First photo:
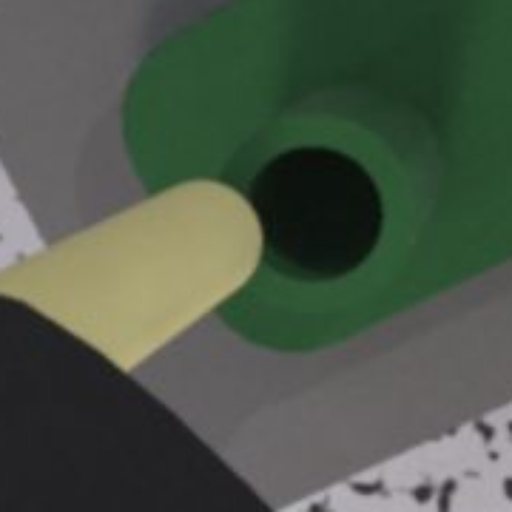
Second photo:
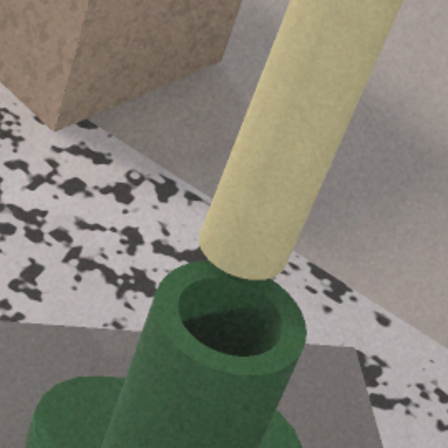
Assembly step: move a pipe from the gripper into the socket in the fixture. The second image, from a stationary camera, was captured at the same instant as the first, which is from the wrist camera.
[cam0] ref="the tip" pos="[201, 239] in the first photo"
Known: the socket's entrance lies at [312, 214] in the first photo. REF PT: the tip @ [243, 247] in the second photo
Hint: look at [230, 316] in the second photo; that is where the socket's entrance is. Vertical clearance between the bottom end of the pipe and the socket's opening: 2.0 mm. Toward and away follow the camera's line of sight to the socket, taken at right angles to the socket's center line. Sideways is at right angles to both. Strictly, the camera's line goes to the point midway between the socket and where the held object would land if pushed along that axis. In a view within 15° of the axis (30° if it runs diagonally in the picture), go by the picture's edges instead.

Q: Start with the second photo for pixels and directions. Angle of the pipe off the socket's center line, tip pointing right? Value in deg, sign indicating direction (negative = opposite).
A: -1
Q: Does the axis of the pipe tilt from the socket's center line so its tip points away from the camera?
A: no
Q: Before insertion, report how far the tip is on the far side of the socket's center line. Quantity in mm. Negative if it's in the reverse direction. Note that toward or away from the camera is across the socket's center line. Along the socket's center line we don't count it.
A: 9.7
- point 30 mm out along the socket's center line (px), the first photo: [267, 264]
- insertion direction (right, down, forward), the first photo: [0.33, -0.15, 0.93]
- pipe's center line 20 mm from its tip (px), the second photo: [294, 125]
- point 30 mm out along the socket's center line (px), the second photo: [303, 133]
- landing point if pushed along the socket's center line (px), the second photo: [238, 259]
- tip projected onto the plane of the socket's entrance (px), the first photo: [205, 236]
